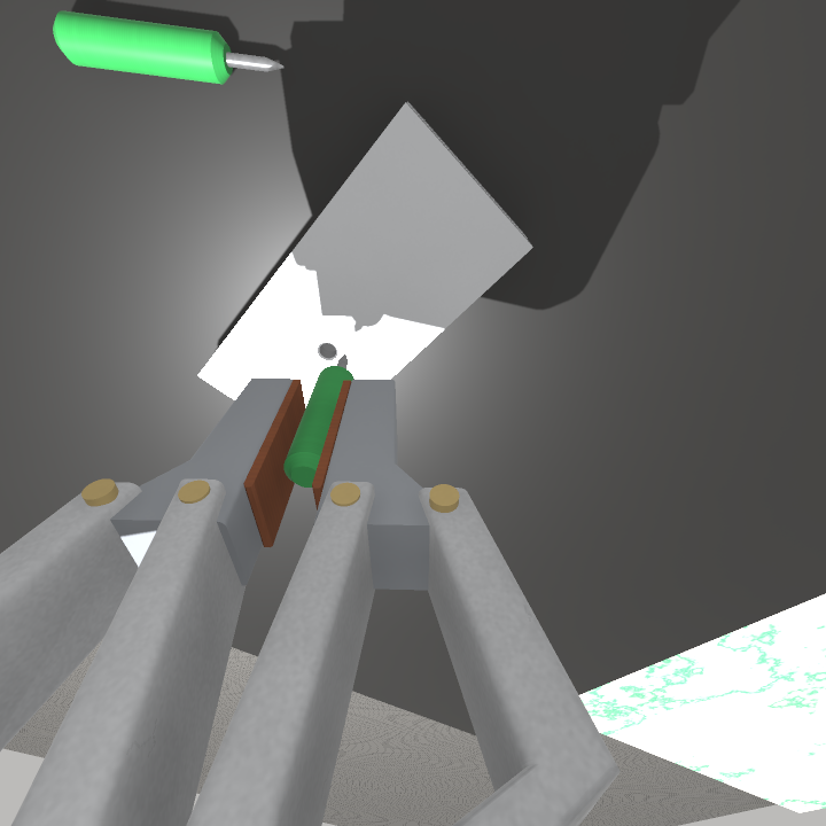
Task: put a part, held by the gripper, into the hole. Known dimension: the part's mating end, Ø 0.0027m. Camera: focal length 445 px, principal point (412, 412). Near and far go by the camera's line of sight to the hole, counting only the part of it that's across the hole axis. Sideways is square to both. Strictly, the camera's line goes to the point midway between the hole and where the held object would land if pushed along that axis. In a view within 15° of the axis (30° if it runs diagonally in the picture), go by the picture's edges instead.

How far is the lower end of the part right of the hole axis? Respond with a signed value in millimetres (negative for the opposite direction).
5.3
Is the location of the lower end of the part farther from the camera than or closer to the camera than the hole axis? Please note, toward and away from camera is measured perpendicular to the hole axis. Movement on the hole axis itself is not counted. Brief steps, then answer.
Tip at (345, 354), hole at (327, 351)
Gap along the axis ≈ 7.8 mm
Pushed straight in, it lands at (349, 342)
Its miss has a component of 16.2 px closer to the camera
Scale that way ≈ 2.83 px/mm
Offset = 16.2 / 2.83 = 5.7 mm
Final answer: closer
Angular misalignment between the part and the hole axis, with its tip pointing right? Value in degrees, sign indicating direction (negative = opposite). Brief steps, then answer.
Tip at (345, 354)
50 mm back along its center line: (306, 473)
If it were straight, that would be at (306, 473)
The difference has a component of 0.2 px right
At about 5.06 px/mm, that's 0.2 / 5.06 = 0.0 mm
Its rear end leans asin(0.0 / 50) = 0° that way
Final answer: 0
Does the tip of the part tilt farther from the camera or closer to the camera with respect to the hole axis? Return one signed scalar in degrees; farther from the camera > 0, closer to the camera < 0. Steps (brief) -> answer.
Tip at (345, 354)
50 mm back along its center line: (306, 473)
If it were straight, that would be at (306, 473)
The difference has a component of 0.1 px closer to the camera
At about 3.56 px/mm, that's 0.1 / 3.56 = 0.0 mm
Its rear end leans asin(0.0 / 50) = 0° that way
Final answer: 0
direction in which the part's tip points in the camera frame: [0.03, -0.58, 0.81]
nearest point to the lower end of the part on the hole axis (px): (322, 364)
